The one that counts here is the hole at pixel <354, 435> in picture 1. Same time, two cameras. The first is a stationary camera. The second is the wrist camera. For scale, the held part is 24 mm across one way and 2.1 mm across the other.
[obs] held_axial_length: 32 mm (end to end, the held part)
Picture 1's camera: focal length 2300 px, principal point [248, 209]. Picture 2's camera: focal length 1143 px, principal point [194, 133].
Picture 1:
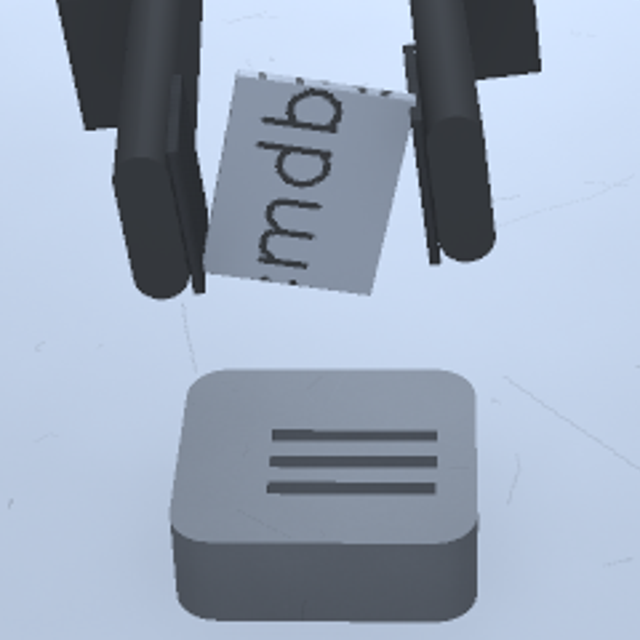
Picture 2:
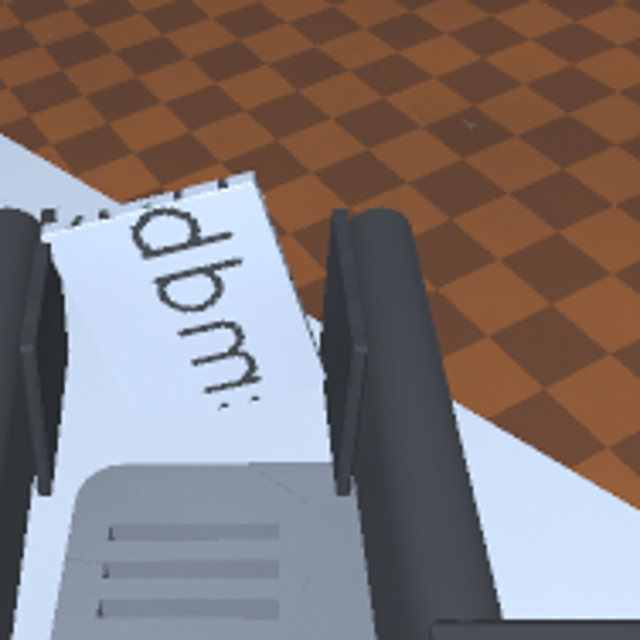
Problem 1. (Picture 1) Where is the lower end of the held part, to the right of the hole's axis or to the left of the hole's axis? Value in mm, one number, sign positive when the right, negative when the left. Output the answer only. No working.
-8.9
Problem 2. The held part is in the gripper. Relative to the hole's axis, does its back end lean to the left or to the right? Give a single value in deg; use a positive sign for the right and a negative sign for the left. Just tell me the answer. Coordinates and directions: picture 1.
12
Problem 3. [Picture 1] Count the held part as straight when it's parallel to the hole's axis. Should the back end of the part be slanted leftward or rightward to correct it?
It should be slanted leftward.
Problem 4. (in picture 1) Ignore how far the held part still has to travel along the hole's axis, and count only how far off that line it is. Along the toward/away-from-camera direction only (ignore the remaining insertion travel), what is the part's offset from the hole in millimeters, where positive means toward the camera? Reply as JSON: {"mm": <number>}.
{"mm": 6.2}
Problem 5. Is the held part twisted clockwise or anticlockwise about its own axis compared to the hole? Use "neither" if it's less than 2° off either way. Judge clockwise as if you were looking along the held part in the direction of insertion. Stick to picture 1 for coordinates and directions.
anticlockwise
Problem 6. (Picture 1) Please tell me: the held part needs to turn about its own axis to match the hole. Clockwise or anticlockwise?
clockwise
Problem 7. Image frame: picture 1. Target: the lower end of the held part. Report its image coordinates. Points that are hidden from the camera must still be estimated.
[285, 280]
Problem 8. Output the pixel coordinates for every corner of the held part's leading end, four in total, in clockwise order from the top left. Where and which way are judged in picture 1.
[201, 264], [370, 287], [370, 296], [200, 273]
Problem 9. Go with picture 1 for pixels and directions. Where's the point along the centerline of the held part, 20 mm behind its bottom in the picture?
[311, 160]
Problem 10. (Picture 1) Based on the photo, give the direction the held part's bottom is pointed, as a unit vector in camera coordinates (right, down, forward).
[-0.16, 0.83, 0.54]
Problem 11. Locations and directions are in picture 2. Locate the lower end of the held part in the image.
[232, 400]
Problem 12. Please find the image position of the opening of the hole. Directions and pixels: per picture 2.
[187, 608]
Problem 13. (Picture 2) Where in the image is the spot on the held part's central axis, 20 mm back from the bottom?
[180, 283]
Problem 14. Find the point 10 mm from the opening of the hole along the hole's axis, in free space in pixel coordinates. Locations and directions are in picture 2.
[180, 564]
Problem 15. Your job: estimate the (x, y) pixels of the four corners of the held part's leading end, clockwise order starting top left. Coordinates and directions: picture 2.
[140, 413], [326, 372], [328, 385], [139, 427]
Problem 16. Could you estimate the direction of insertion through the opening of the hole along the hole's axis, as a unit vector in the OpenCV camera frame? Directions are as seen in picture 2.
[0.10, 0.81, 0.57]
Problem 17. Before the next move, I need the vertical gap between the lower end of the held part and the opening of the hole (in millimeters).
33.2
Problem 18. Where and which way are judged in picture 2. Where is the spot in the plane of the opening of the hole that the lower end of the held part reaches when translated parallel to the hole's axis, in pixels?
[251, 563]
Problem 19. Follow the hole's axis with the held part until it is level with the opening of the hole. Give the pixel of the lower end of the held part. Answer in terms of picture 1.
[295, 464]
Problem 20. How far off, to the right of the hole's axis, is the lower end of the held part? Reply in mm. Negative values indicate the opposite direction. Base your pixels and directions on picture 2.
9.5
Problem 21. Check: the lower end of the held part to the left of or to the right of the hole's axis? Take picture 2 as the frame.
right
